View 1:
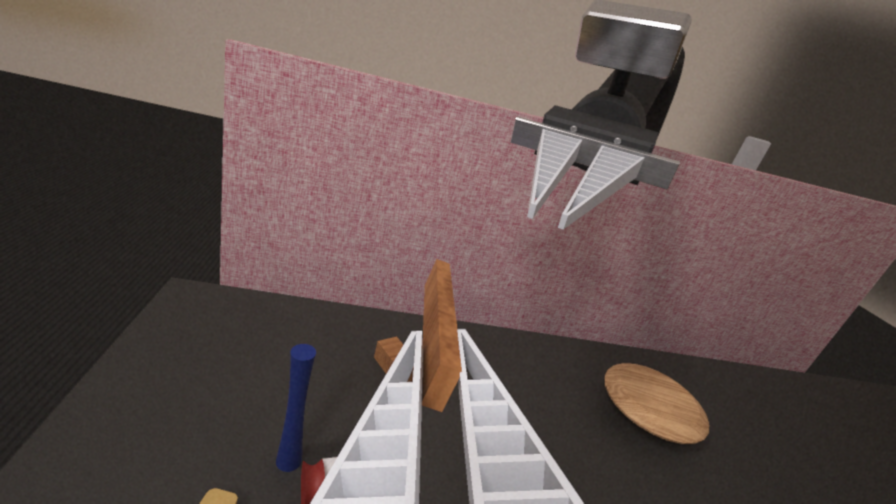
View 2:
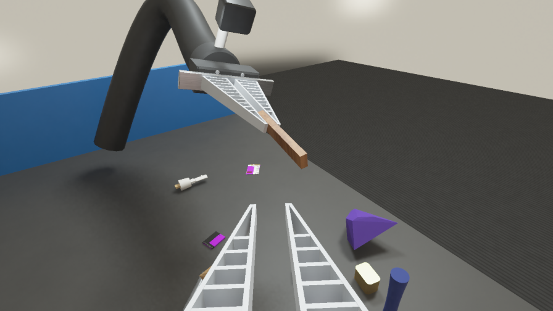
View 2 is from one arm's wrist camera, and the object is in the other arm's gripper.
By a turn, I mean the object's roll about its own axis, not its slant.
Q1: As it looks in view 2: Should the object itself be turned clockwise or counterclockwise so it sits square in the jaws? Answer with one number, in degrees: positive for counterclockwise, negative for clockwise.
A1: -24

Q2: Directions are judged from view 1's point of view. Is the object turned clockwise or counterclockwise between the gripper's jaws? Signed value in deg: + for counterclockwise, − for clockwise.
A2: -24

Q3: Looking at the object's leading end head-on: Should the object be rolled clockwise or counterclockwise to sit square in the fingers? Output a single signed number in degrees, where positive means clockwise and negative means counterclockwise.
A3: 24

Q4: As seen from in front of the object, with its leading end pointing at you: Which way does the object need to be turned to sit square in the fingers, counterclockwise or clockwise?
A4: clockwise
